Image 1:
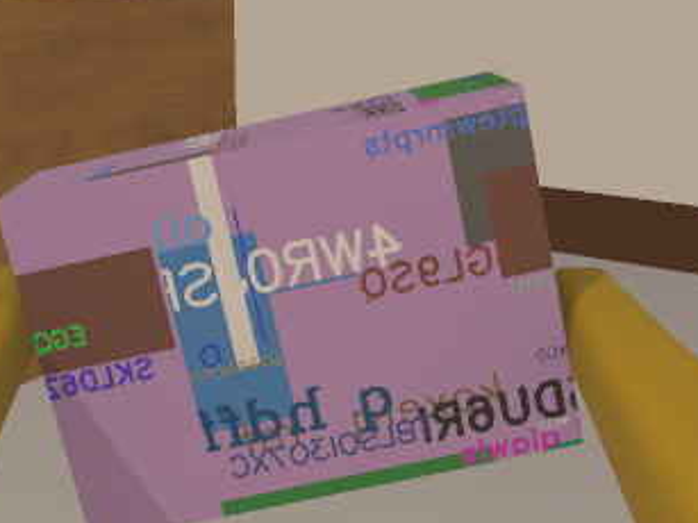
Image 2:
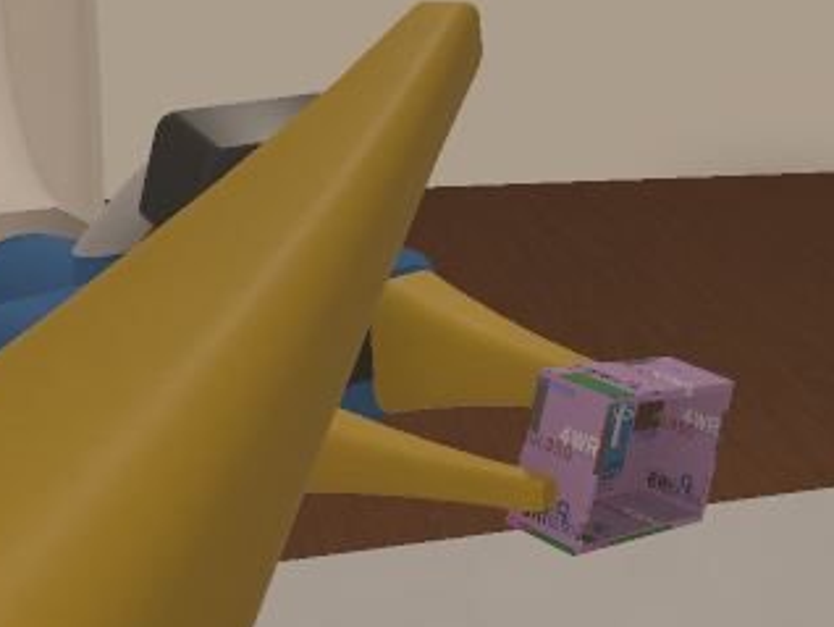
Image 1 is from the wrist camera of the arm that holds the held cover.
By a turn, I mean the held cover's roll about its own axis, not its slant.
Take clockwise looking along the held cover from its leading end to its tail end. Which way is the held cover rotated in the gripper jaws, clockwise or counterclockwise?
clockwise
